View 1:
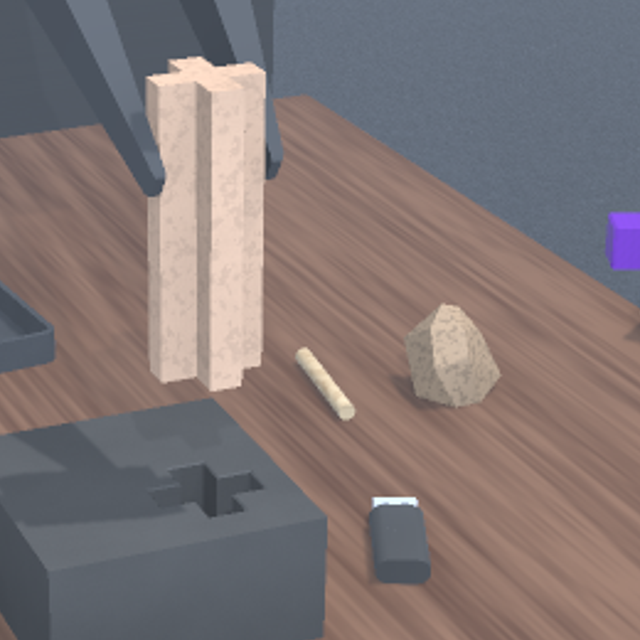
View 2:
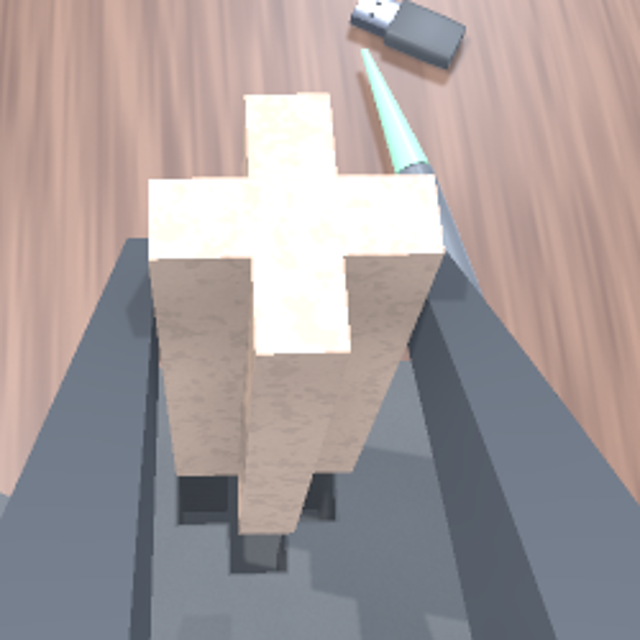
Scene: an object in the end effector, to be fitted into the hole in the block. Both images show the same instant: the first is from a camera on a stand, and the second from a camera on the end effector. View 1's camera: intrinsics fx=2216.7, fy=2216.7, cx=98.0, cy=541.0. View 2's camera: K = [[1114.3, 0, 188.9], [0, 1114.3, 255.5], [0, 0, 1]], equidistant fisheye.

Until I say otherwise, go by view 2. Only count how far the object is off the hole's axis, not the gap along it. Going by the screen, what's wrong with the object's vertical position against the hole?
It's low
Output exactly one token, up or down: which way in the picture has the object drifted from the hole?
down
